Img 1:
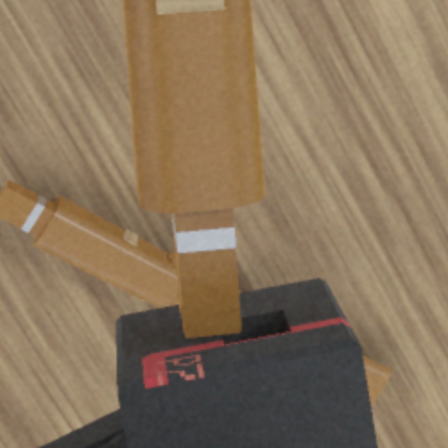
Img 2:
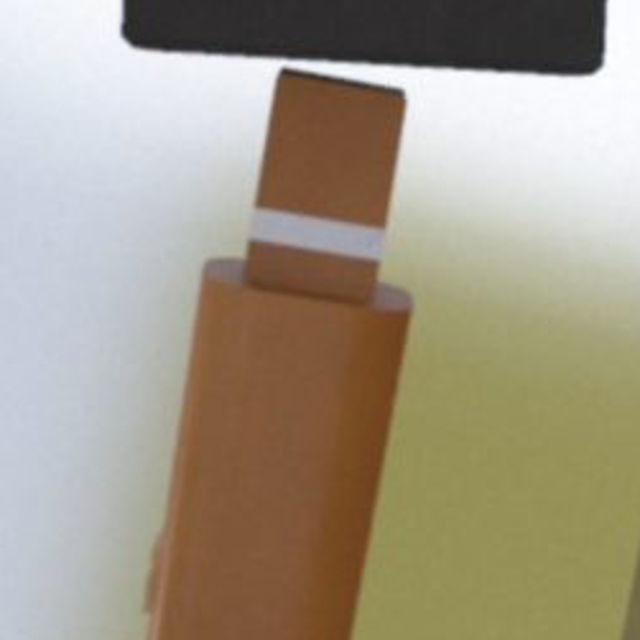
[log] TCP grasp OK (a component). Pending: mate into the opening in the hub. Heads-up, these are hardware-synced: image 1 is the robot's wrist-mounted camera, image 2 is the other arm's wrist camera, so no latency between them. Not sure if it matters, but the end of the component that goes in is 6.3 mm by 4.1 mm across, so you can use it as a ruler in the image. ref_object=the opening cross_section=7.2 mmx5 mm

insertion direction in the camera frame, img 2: [0.06, -0.99, -0.09]
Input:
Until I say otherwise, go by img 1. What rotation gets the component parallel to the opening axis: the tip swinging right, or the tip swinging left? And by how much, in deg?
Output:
6 degrees right
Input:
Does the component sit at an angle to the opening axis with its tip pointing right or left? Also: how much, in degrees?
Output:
6 degrees left
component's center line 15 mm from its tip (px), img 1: [195, 125]
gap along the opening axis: 1 mm
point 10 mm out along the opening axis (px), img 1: [231, 195]
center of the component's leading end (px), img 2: [343, 80]
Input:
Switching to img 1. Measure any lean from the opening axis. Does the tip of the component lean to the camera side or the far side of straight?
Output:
It leans to the far side, by 7°.
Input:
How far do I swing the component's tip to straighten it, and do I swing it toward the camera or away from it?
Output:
7°, toward the camera
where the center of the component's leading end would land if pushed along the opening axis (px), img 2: [343, 62]
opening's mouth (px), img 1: [254, 326]
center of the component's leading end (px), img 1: [210, 321]
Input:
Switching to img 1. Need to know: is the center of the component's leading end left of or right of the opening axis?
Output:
left
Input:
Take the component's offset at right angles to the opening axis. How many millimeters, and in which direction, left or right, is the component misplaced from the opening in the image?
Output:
3 mm, left
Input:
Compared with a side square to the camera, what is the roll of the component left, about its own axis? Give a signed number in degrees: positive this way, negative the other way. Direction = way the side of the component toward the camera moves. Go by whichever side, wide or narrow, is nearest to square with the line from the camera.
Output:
-3
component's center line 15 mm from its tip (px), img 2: [292, 378]
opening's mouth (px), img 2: [329, 62]
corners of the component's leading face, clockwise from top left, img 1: [179, 309], [234, 304], [241, 333], [184, 339]
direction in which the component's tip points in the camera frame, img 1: [0.02, 0.96, 0.28]
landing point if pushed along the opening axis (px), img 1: [212, 332]
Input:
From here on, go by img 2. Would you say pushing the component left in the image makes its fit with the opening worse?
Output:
No
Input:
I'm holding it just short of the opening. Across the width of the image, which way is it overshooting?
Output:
To the right.
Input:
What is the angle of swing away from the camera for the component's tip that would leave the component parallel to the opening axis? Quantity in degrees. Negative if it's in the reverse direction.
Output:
5
